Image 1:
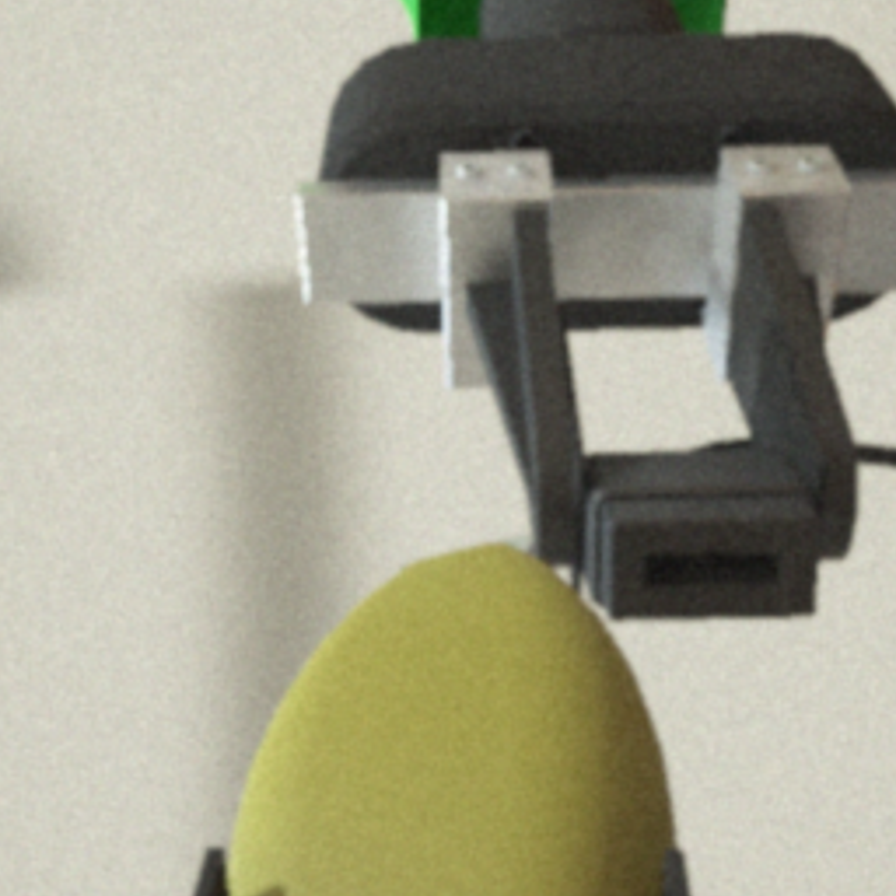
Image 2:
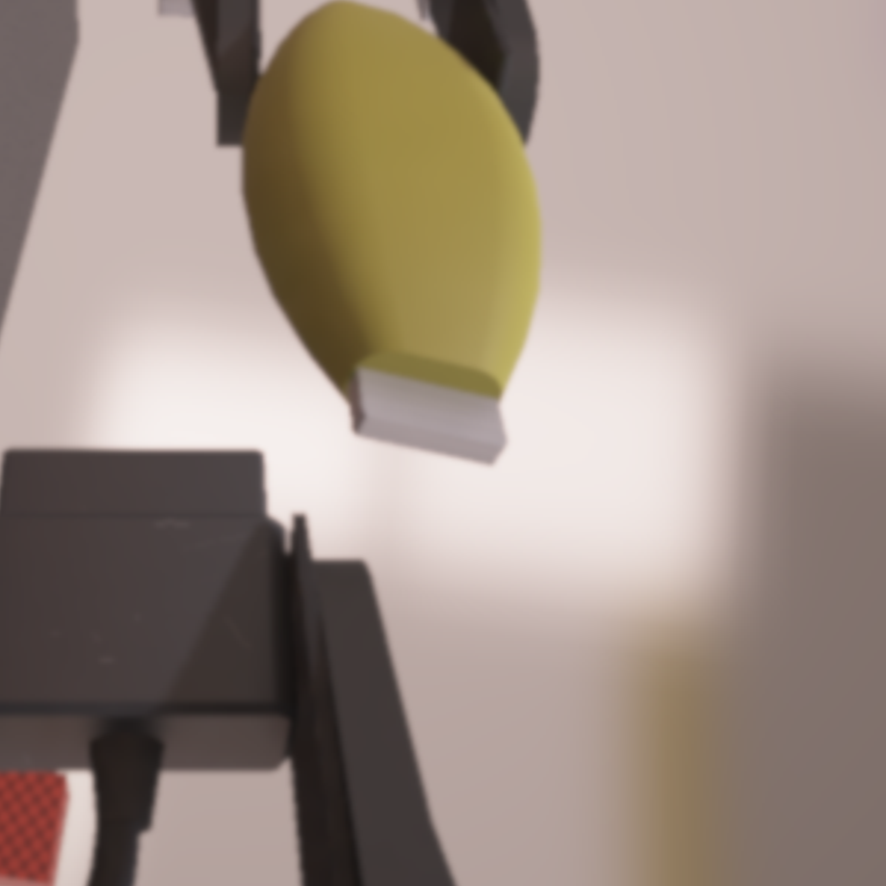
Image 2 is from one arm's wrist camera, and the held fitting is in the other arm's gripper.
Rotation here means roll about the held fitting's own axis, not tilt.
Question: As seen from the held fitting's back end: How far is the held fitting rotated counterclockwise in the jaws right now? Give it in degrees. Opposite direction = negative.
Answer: 16
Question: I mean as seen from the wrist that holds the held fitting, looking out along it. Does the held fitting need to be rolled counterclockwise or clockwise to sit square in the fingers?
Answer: Clockwise
